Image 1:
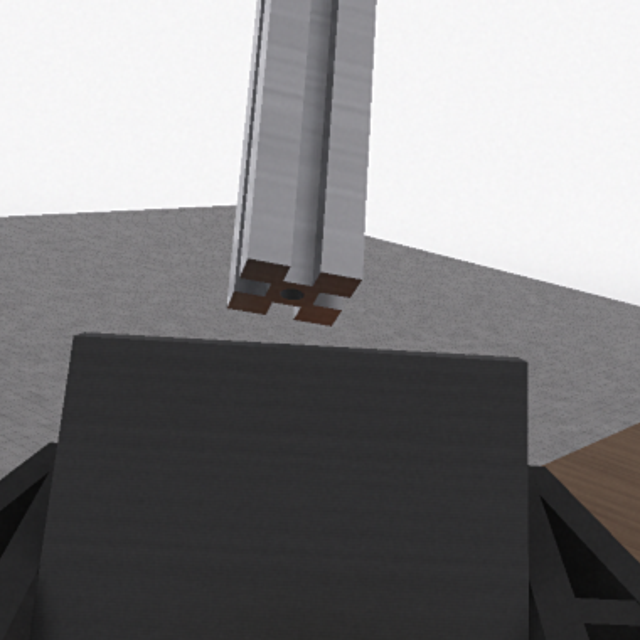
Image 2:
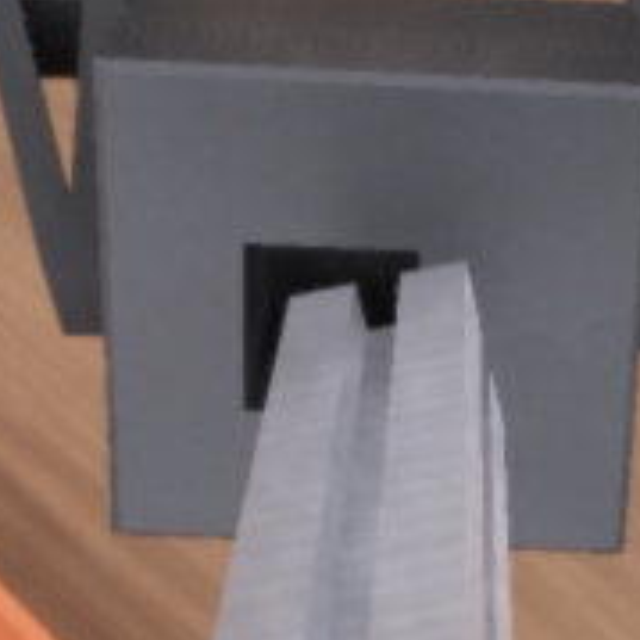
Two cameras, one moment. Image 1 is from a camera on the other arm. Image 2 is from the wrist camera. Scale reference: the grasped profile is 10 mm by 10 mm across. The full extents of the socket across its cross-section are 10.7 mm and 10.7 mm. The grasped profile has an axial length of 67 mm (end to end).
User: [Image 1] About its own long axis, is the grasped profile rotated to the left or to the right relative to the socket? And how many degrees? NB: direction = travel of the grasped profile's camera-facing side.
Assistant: 14.8 degrees right

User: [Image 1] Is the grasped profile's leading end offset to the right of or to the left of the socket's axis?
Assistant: left

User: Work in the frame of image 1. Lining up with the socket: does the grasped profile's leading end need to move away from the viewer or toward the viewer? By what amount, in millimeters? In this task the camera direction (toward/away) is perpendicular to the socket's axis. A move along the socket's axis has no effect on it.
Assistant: 1.9 mm away

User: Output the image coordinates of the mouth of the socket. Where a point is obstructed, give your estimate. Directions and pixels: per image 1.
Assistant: (334, 417)

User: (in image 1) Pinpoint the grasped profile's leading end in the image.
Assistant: (292, 294)

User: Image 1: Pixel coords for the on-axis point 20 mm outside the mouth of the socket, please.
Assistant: (346, 217)

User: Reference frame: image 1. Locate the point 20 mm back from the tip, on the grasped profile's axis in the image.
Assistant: (306, 104)

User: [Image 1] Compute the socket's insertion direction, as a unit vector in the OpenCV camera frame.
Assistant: [-0.05, 0.95, -0.31]

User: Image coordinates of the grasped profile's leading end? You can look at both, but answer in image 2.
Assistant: (398, 363)

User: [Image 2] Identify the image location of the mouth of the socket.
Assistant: (330, 332)

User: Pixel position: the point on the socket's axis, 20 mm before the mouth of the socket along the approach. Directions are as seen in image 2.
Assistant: (310, 456)

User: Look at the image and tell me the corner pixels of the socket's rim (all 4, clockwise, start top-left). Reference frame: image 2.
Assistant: (242, 243), (420, 251), (415, 417), (243, 410)

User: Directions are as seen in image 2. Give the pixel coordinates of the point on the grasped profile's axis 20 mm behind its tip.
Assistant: (387, 504)

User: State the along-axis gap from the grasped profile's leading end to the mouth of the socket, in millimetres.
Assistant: 10.6

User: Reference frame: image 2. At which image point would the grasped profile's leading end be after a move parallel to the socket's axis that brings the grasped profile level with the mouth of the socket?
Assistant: (403, 303)

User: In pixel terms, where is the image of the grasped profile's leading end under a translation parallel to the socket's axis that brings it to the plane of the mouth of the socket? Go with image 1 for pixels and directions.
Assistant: (283, 406)
